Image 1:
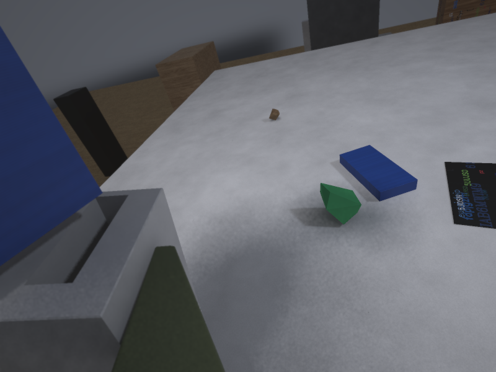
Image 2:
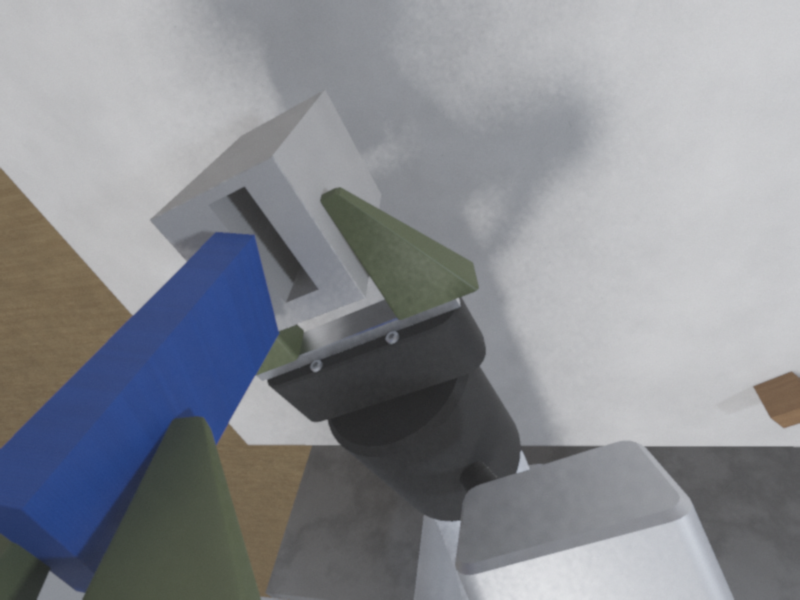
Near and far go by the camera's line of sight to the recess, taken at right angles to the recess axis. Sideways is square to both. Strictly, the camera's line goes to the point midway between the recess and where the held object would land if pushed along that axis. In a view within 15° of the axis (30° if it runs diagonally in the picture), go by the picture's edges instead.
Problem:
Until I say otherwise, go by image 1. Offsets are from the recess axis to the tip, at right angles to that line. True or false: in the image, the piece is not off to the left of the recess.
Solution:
False
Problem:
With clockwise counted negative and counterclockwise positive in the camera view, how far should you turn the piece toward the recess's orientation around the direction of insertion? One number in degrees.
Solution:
+25°
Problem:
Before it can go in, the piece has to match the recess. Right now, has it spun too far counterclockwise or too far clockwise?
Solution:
clockwise
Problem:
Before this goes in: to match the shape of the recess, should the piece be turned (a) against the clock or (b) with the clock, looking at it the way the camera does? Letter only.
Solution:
a
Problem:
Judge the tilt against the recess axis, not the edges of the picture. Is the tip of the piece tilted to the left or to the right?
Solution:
The tip is tilted to the right.
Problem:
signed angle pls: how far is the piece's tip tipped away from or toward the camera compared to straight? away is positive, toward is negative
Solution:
-7°
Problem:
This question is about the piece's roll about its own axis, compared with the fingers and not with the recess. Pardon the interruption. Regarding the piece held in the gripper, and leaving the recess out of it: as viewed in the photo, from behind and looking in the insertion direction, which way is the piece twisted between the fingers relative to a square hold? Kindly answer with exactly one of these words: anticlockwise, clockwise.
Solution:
clockwise
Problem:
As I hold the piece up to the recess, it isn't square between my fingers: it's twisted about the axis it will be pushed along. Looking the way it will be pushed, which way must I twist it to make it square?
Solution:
Counterclockwise
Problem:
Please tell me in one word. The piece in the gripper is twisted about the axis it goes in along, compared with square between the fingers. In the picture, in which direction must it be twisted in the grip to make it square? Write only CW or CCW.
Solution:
CCW
